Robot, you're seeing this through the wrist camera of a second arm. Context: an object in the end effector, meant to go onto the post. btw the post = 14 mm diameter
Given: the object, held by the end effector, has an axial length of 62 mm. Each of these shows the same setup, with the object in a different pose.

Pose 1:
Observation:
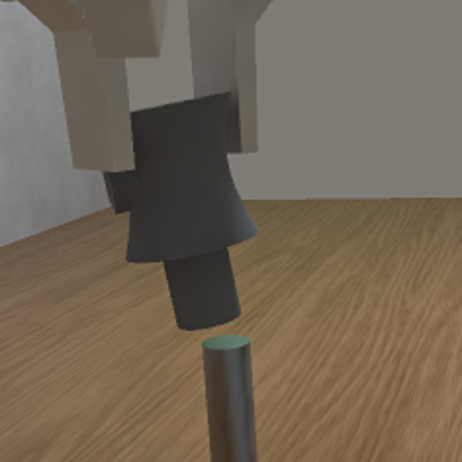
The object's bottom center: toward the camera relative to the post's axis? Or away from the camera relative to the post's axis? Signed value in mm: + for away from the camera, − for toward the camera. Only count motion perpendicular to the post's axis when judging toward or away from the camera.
-2

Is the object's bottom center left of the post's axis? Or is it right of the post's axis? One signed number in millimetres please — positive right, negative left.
-4

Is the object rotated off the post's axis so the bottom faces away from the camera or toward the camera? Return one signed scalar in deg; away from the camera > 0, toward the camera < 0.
-1
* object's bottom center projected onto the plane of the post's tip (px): (211, 345)

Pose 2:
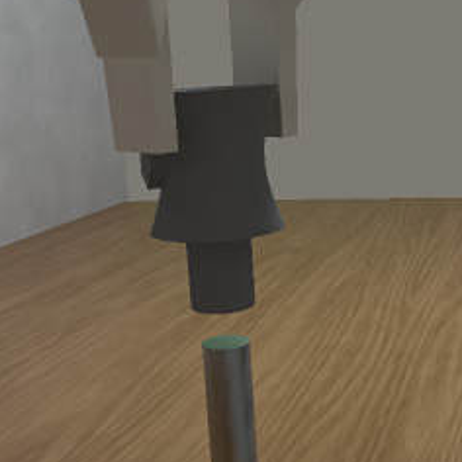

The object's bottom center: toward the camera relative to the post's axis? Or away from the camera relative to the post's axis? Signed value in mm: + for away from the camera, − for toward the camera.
0

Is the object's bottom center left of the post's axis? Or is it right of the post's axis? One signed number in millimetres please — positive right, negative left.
0

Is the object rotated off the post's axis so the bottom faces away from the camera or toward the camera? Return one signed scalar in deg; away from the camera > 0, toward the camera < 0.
0
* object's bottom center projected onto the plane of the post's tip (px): (226, 341)

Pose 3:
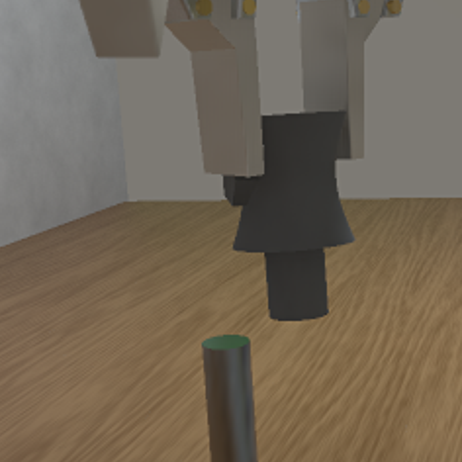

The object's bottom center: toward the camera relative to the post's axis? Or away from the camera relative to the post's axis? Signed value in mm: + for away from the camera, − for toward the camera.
20

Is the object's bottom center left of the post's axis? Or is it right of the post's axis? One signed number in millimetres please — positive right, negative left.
22

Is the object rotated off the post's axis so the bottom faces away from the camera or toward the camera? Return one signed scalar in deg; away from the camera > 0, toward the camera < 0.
-5
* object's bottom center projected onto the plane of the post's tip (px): (299, 318)

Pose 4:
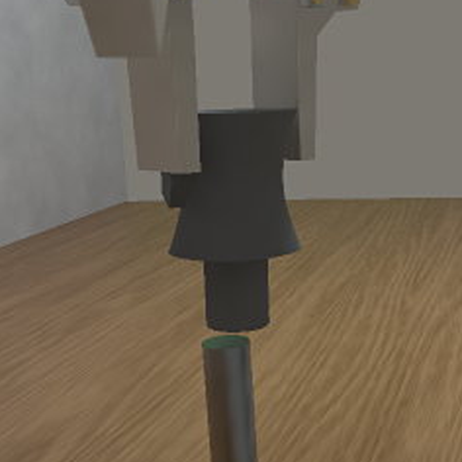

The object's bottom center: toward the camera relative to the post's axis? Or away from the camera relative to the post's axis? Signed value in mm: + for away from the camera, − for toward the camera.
3

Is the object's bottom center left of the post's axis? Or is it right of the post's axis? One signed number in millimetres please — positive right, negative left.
4

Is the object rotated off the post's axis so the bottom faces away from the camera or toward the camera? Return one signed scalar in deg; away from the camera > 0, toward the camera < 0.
-1
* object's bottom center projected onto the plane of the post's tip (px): (239, 337)

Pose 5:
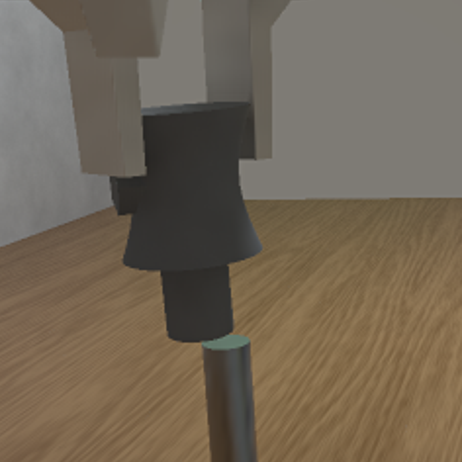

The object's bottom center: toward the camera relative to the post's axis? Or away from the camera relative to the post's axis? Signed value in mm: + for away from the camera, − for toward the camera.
-9

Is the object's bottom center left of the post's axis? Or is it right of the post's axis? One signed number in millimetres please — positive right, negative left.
-7

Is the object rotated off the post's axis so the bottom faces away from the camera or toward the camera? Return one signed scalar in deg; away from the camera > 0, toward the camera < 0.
1
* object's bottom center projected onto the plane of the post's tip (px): (202, 353)

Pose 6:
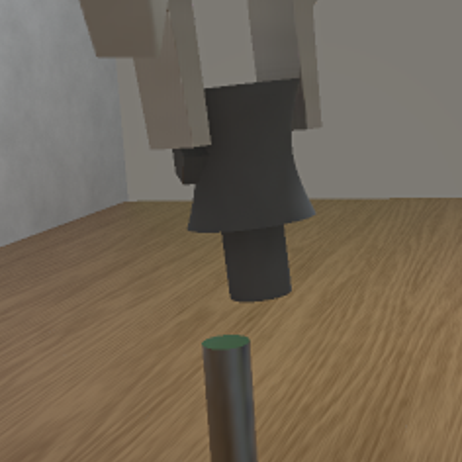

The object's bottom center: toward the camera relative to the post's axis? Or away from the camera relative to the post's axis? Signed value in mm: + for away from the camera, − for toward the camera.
9

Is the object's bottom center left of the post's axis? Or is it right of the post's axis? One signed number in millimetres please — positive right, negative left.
11

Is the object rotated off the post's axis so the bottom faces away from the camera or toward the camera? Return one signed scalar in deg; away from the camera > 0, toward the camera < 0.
-3
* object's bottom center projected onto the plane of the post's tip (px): (263, 330)

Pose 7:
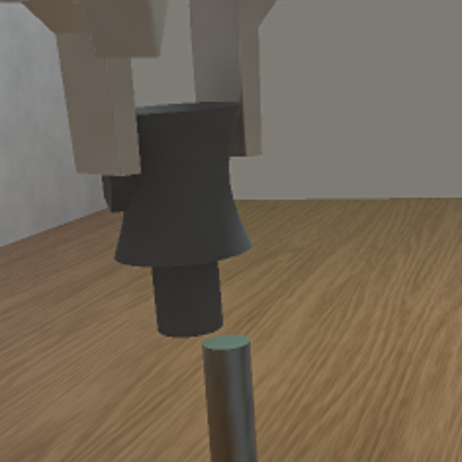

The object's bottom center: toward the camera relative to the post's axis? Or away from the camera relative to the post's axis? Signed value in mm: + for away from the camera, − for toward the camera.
-4

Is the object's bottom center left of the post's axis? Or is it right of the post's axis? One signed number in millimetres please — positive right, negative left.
-10

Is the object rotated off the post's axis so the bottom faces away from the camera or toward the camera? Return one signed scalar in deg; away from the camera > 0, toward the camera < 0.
1
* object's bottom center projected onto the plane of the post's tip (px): (192, 349)
